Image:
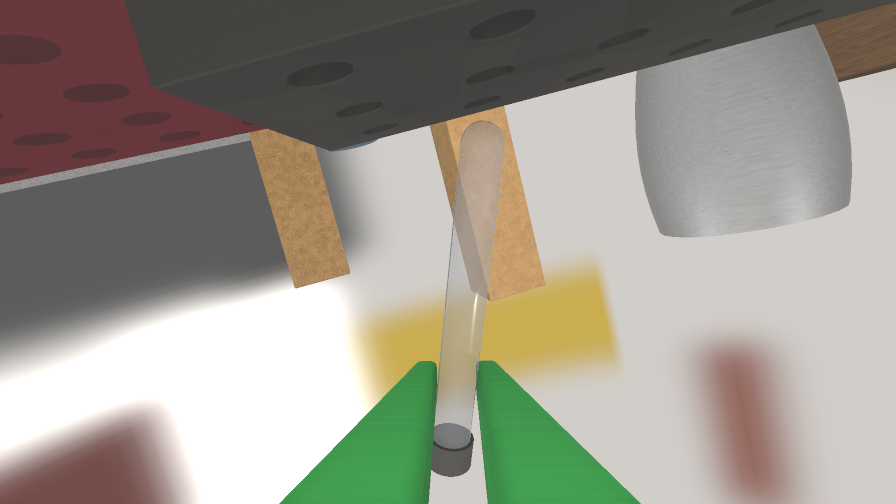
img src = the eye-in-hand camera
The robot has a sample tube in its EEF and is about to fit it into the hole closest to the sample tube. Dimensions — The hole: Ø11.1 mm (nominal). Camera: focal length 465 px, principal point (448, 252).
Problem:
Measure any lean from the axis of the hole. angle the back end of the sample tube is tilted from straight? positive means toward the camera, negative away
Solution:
-4.4°

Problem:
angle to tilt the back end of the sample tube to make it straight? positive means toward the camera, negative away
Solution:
+4.4°

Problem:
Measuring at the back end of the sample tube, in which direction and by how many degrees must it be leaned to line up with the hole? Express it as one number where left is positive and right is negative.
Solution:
-20.2°

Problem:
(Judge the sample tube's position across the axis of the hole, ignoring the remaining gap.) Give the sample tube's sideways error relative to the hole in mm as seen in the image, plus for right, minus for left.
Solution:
-3.3 mm

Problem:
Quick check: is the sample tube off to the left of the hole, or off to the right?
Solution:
It's off to the left.

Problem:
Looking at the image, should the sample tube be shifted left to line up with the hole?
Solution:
No
